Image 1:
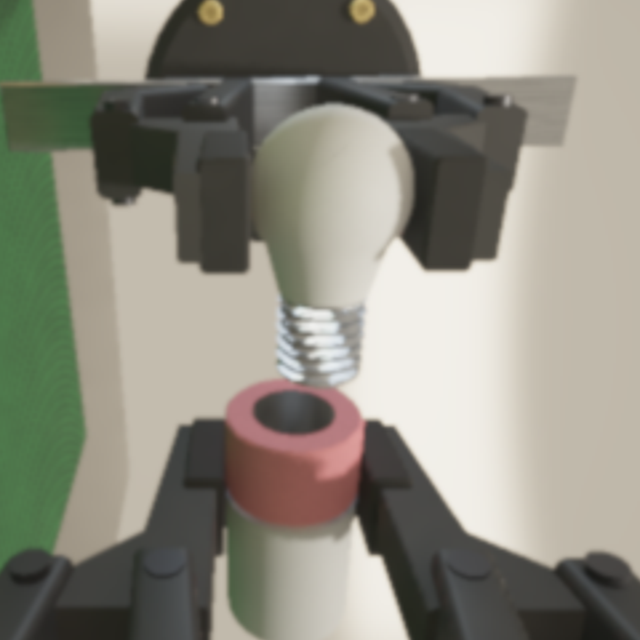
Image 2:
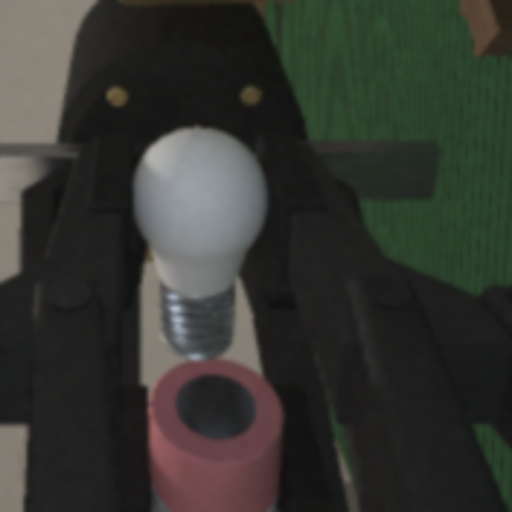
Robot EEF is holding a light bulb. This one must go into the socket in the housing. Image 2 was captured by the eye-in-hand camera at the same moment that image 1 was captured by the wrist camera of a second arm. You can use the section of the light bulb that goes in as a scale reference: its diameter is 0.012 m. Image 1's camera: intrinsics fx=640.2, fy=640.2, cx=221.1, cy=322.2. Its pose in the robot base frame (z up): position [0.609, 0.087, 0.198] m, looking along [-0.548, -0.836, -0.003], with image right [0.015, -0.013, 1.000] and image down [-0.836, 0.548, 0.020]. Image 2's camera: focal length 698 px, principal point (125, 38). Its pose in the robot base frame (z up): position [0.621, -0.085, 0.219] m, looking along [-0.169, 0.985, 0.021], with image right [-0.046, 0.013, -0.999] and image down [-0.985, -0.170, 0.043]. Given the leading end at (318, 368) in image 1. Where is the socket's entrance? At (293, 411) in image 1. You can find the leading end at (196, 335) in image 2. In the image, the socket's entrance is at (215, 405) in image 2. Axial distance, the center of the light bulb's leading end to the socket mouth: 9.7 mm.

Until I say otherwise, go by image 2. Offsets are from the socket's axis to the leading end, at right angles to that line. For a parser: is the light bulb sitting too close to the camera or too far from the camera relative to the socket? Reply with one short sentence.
It is too far from the camera.
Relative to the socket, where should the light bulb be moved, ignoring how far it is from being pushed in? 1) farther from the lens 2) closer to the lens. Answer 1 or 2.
2
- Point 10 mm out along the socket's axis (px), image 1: (296, 353)
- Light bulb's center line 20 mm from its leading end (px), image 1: (326, 229)
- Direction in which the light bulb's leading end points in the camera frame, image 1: [0.01, 0.90, 0.43]
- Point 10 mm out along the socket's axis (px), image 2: (217, 353)
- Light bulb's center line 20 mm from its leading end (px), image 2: (198, 225)
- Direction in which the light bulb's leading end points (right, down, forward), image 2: [0.02, 0.95, 0.31]
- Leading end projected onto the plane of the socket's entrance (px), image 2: (195, 384)
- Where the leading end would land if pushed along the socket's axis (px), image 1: (315, 427)
